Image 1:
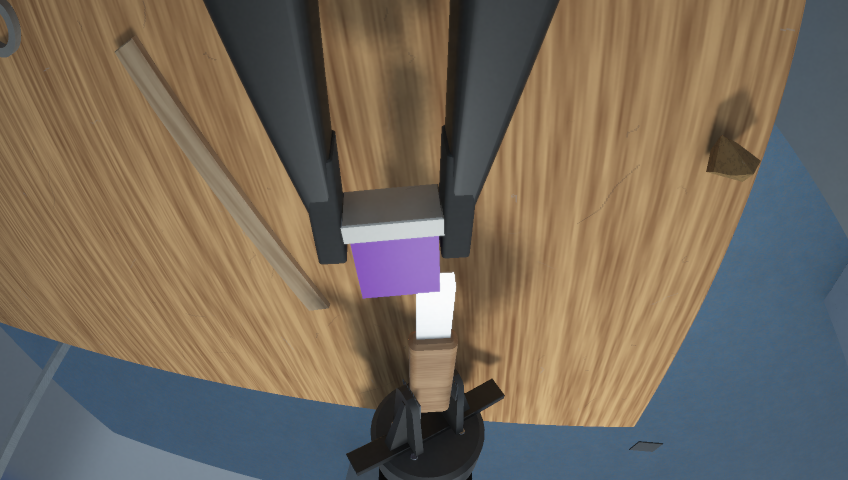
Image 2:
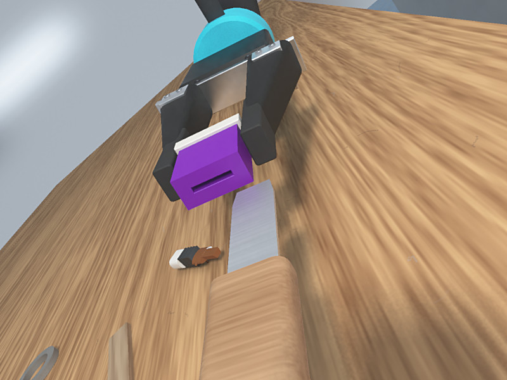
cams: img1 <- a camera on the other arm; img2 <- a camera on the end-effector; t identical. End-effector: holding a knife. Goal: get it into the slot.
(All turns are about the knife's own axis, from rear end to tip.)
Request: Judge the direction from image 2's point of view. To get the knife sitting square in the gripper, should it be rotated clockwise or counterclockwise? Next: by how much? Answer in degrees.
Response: Clockwise, 26 deg

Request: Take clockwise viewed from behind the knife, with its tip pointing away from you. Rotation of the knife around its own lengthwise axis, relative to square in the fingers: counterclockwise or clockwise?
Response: Counterclockwise

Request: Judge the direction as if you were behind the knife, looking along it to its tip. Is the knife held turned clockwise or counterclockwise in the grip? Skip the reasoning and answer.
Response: Counterclockwise
